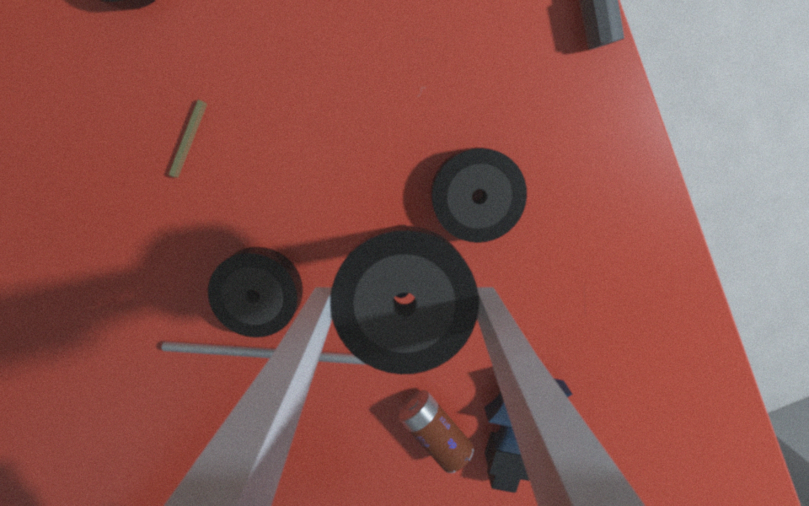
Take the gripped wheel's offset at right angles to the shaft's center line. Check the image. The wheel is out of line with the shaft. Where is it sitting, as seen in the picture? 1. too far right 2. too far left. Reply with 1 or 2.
1

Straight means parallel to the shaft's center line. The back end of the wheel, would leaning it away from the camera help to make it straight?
Yes

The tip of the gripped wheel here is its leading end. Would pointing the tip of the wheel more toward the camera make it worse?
No
